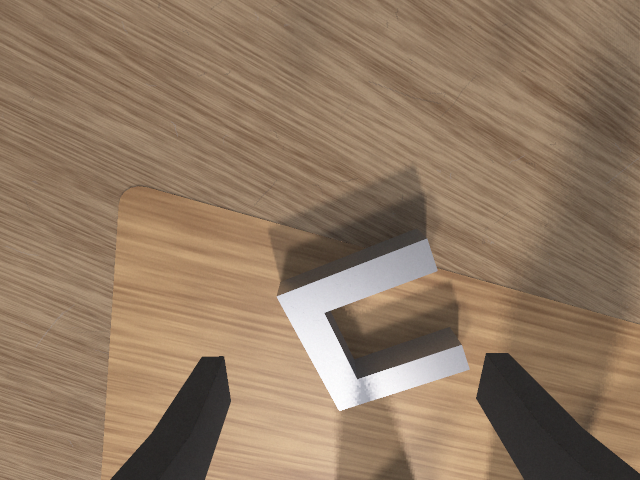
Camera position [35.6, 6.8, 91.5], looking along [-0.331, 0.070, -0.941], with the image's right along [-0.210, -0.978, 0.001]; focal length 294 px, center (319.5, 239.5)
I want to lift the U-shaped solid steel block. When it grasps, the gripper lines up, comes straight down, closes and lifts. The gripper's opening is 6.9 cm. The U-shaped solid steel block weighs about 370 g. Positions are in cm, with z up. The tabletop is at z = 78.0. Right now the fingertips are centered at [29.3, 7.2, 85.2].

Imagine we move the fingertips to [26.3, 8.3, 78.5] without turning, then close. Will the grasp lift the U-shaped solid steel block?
Yes.

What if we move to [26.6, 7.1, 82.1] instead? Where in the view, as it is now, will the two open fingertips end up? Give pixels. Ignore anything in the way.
[275, 368] and [446, 366]

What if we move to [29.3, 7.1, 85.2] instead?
[232, 380] and [485, 377]

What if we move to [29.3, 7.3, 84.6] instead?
[232, 362] and [467, 360]

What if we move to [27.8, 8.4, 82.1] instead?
[235, 351] and [410, 349]

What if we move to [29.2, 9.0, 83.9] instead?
[190, 359] and [404, 356]

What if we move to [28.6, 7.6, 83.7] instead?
[237, 362] and [447, 359]
